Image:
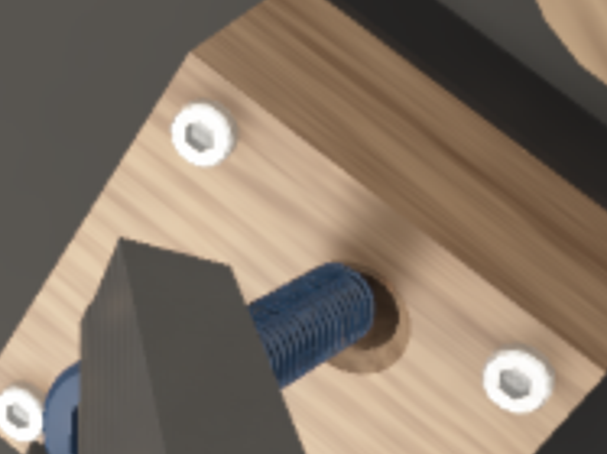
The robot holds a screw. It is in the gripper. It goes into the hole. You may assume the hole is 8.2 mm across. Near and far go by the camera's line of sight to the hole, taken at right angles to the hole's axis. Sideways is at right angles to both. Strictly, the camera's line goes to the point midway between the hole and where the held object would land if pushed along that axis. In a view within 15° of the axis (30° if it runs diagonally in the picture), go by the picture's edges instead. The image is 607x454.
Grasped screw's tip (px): [337, 303]
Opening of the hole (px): [351, 318]
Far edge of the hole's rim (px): [327, 345]
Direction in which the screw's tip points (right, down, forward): [0.52, -0.17, 0.84]
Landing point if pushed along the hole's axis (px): [348, 290]
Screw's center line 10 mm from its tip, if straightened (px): [296, 349]
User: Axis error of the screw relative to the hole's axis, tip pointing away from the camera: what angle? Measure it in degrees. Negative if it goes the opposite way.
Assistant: 5
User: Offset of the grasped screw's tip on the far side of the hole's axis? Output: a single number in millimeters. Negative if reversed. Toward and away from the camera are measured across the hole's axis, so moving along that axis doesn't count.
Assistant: -2
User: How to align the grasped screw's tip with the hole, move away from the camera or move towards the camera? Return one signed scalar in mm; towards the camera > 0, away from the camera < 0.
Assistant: -2
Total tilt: 10°
